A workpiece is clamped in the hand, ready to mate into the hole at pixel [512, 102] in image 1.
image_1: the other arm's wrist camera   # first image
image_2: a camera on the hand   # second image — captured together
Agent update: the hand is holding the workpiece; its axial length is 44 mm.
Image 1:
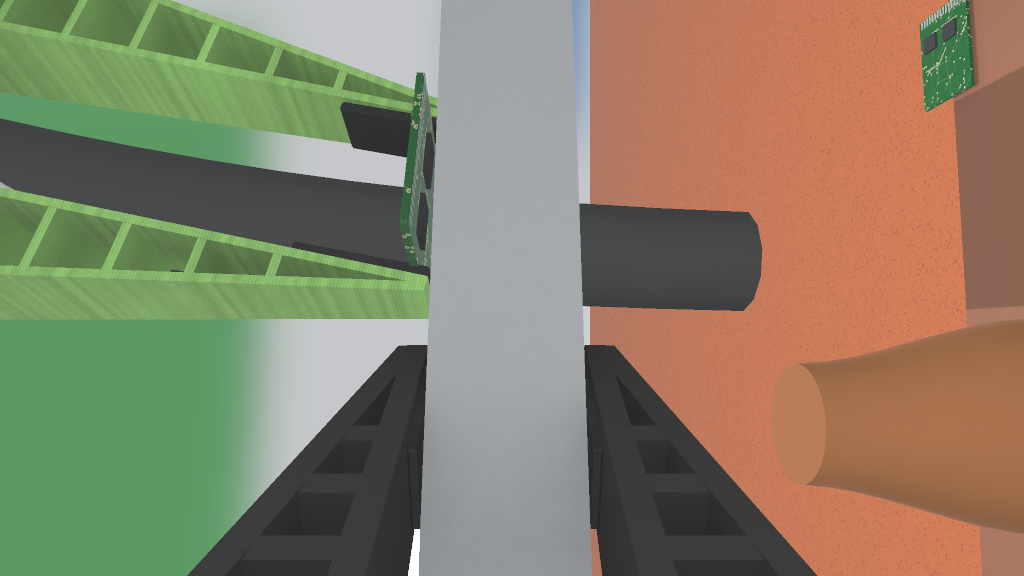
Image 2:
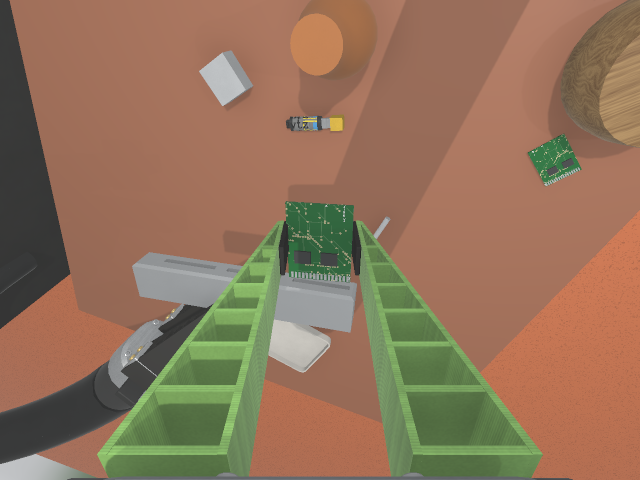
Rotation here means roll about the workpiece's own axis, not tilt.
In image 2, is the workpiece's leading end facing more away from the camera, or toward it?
away

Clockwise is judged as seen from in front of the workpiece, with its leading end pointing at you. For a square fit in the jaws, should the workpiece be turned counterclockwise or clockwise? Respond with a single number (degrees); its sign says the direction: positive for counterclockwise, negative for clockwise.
-9

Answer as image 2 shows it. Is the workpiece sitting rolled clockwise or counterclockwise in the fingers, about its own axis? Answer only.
clockwise
